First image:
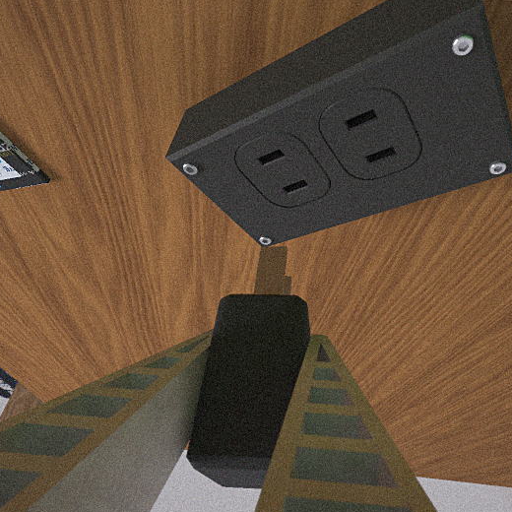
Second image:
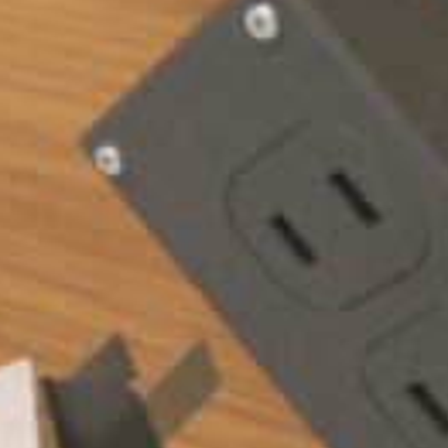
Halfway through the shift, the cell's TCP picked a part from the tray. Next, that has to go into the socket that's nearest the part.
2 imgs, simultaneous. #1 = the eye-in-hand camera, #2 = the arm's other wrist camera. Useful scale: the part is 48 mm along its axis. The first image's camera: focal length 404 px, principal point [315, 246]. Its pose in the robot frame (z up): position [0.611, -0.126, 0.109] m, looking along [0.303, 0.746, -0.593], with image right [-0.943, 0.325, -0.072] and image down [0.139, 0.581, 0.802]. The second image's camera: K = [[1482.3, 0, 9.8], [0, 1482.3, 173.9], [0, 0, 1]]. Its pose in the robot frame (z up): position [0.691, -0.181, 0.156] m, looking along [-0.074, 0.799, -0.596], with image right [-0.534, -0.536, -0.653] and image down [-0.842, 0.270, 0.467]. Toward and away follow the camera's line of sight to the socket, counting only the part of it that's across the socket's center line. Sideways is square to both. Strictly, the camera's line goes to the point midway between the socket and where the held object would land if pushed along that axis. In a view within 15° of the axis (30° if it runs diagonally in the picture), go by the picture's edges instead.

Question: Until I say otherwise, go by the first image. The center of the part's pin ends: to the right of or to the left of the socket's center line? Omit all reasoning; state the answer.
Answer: Right
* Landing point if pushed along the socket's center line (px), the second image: [301, 230]
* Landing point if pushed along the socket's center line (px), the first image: [289, 182]
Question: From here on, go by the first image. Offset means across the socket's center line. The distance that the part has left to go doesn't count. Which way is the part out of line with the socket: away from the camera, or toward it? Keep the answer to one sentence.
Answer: It is out of line away from the camera.
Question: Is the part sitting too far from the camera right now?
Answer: Yes
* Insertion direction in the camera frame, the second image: [0.65, -0.47, 0.60]
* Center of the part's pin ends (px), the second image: [167, 353]
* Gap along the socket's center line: 28.7 mm
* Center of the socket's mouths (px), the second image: [322, 220]
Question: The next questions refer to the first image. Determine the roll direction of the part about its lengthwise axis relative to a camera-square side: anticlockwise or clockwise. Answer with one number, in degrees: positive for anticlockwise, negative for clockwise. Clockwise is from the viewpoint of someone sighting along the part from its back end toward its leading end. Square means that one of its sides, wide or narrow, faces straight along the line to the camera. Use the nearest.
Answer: 10
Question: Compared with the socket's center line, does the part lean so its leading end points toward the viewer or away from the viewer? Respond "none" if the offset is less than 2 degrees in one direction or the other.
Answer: none
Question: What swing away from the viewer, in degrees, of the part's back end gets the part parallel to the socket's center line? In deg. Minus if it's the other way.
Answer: 1
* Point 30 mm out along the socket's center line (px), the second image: [180, 351]
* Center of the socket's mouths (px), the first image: [283, 173]
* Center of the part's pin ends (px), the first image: [277, 262]
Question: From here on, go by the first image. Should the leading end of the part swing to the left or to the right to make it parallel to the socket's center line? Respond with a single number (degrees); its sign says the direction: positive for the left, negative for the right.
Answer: -1
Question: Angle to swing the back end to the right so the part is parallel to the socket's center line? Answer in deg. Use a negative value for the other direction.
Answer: -1
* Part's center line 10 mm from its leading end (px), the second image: [115, 404]
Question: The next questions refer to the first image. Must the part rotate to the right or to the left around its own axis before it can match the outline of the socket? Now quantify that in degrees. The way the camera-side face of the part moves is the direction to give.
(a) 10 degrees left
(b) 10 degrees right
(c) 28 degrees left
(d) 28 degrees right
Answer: c
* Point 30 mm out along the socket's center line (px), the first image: [269, 258]
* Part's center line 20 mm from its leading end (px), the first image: [268, 336]
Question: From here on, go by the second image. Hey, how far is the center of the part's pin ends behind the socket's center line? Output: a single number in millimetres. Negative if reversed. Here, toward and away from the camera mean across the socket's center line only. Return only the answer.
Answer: 3.8
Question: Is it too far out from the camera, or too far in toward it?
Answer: Too far out from the camera, 3.8 mm.
